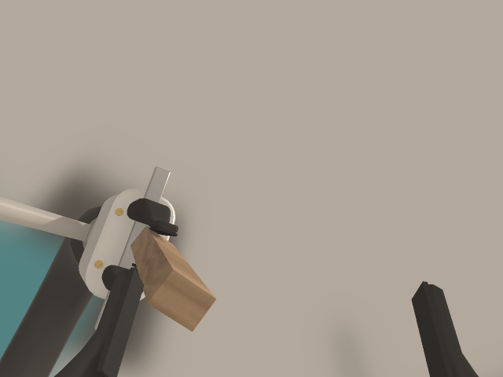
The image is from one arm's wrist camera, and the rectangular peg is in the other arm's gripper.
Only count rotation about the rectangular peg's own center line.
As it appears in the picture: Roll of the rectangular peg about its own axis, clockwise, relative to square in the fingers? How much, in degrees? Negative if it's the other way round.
17
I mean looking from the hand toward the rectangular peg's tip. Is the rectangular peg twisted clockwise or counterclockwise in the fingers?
counterclockwise
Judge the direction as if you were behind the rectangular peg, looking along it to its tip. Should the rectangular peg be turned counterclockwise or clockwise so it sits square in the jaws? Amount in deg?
clockwise, 17°
